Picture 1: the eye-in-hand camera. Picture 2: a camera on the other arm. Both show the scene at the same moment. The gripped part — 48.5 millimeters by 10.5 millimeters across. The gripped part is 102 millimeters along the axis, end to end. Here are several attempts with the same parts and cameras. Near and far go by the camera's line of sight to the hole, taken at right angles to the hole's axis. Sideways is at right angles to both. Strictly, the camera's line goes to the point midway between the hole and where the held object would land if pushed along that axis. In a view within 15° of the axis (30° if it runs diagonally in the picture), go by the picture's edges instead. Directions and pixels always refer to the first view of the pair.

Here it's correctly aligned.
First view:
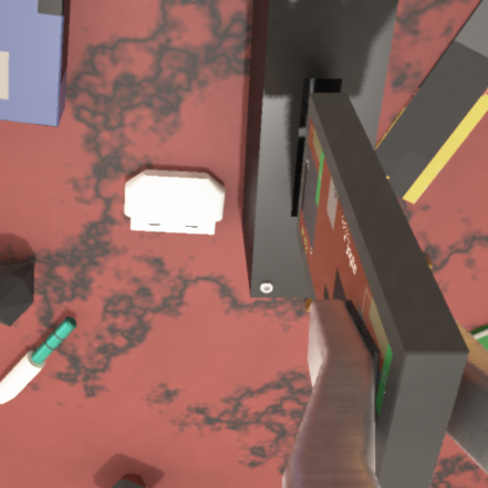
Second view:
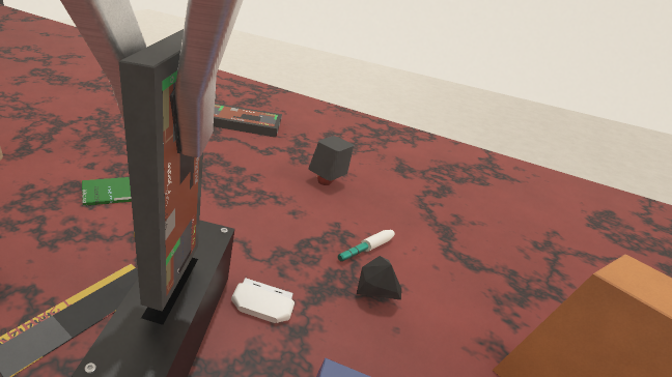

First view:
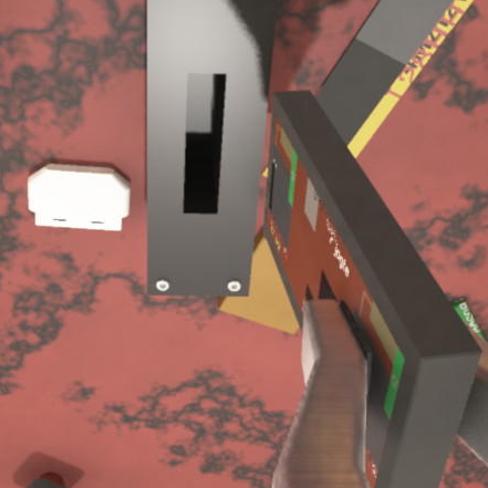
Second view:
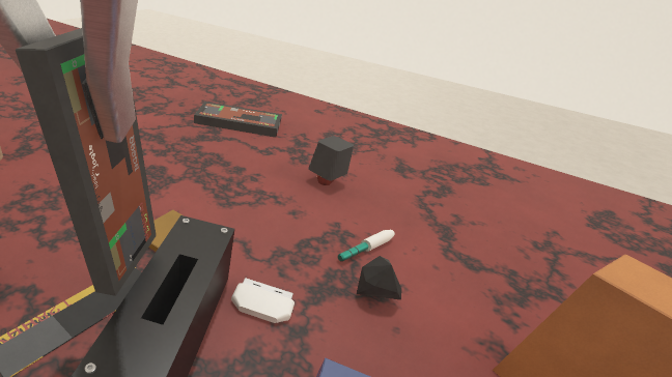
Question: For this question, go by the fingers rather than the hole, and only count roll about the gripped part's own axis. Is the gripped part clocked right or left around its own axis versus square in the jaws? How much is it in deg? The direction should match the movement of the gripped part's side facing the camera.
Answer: 0°

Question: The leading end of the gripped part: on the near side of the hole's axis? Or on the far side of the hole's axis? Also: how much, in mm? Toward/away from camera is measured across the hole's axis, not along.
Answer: 6 mm to the far side

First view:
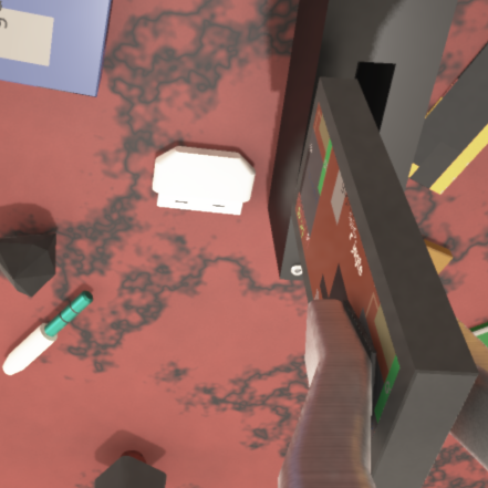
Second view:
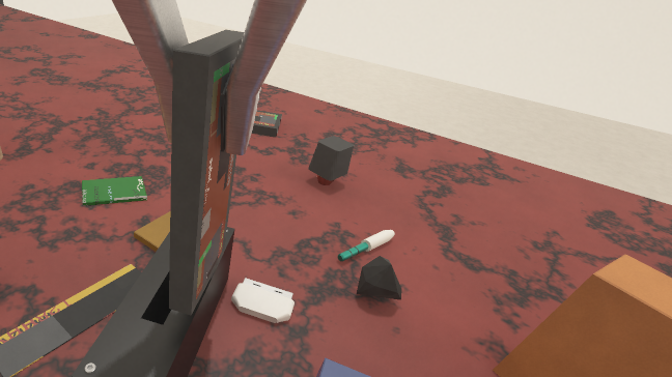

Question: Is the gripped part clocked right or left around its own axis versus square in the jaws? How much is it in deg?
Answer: 4° right

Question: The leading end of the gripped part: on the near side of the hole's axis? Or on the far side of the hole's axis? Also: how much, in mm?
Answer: 7 mm to the near side

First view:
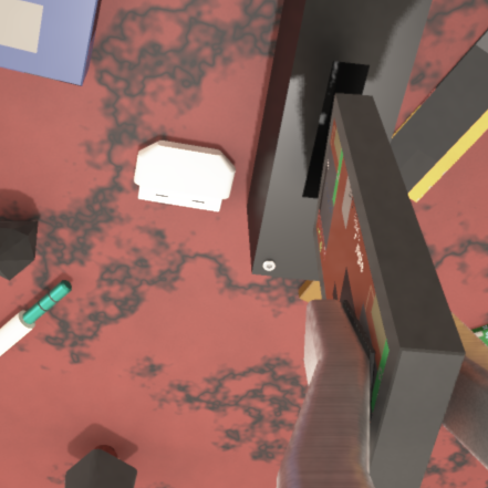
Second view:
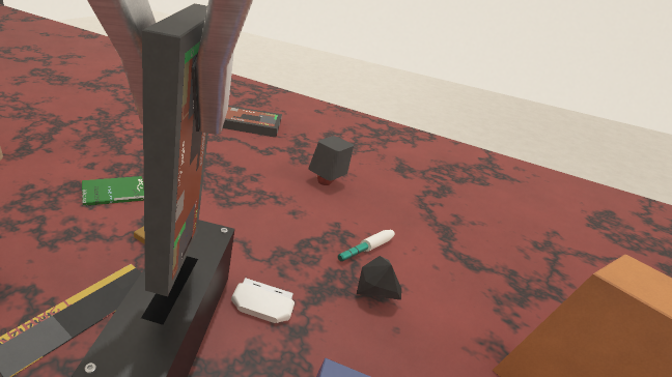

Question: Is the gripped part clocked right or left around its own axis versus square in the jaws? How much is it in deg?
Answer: 2° right

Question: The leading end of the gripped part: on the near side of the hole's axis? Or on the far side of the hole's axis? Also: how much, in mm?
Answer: 2 mm to the far side

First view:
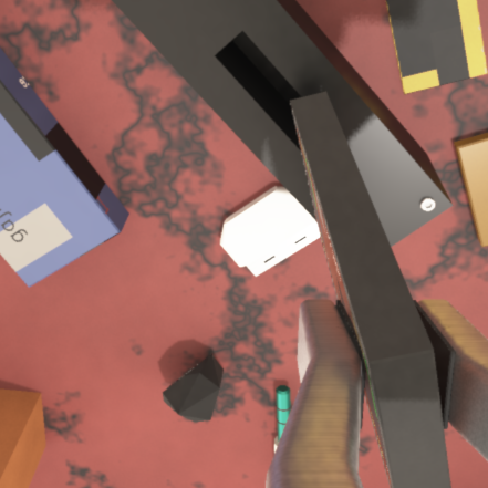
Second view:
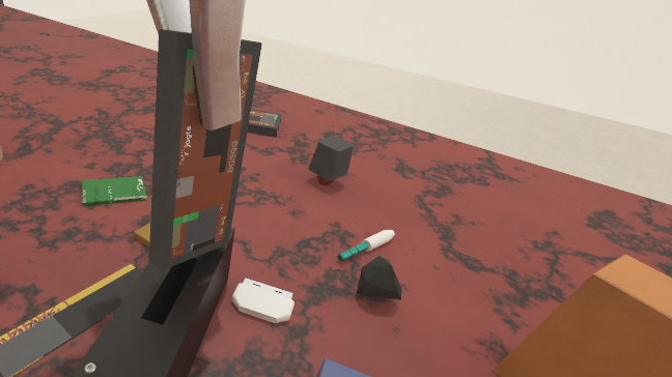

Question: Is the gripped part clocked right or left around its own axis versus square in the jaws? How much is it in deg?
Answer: 16° left

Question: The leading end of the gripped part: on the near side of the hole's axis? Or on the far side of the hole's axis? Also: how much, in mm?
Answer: 19 mm to the far side

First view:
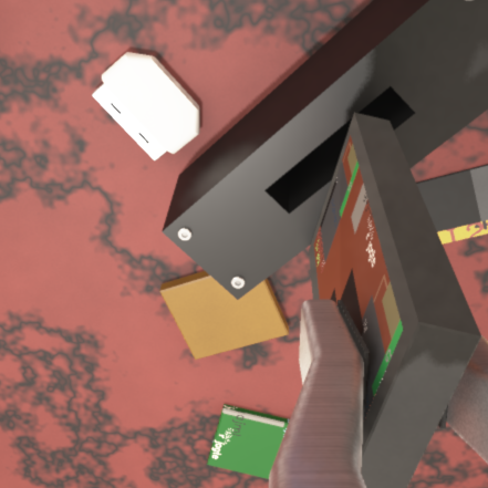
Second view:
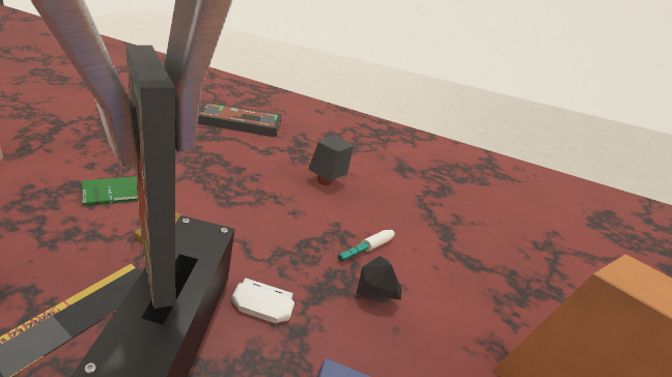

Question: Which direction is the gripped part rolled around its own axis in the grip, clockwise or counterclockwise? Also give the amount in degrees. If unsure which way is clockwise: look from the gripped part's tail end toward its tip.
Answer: 11° clockwise

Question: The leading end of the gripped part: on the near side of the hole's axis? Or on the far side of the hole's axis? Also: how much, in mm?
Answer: 12 mm to the far side
